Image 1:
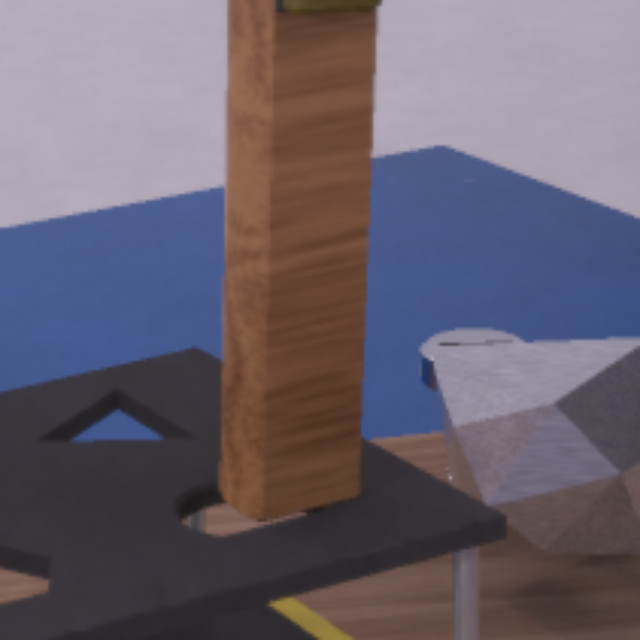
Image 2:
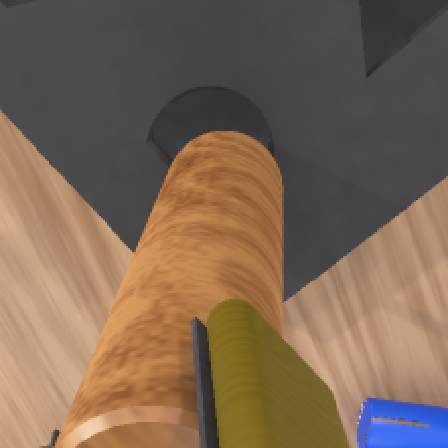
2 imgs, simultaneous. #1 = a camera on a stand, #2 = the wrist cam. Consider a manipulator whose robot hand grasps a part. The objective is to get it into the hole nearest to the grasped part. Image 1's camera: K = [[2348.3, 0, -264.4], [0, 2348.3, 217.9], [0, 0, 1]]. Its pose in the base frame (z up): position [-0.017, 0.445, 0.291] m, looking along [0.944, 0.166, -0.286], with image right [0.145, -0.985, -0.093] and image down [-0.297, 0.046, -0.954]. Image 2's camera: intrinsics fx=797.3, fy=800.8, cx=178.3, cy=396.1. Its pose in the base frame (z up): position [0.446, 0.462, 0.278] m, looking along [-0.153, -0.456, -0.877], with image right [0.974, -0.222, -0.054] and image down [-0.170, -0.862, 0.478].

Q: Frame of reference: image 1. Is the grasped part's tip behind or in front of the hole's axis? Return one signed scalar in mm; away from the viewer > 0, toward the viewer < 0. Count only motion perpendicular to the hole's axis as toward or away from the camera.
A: 2.3
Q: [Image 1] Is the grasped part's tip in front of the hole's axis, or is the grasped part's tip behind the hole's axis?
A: behind
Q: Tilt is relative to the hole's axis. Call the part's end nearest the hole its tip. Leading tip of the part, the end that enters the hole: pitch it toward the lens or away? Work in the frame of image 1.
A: Toward the lens
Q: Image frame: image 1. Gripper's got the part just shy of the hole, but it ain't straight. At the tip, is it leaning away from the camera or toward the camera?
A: Away
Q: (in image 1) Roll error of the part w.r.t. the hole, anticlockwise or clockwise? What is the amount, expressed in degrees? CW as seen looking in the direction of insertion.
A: 0.0°
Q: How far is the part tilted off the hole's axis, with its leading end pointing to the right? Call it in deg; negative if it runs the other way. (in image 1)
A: -2.7
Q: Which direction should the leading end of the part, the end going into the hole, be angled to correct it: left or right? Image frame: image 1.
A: right
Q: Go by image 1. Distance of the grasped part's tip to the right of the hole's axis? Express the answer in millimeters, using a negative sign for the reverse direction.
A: 8.1
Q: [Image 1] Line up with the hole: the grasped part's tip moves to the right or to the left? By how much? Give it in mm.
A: 8.1 mm left
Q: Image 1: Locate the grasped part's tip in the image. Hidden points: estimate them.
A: x=288, y=496
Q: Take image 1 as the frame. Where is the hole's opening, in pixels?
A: x=248, y=507
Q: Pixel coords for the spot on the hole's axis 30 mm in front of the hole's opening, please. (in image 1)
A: x=244, y=369
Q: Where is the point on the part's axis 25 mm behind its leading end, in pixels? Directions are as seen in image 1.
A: x=292, y=385
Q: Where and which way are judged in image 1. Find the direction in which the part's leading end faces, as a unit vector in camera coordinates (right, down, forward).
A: [0.06, 0.93, 0.35]
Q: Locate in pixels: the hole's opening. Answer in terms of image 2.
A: x=209, y=155
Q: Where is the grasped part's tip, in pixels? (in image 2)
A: x=224, y=189
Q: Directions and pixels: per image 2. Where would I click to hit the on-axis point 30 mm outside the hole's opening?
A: x=206, y=186
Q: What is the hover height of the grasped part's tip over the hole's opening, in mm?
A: 1.2
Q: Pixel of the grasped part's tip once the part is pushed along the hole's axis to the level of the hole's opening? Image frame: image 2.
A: x=224, y=187
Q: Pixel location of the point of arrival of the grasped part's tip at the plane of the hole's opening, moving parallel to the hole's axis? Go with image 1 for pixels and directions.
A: x=289, y=502
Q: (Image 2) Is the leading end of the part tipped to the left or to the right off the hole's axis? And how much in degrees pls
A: 3.1° right
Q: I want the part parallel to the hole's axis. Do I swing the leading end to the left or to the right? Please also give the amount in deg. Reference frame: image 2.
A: 3.1° left
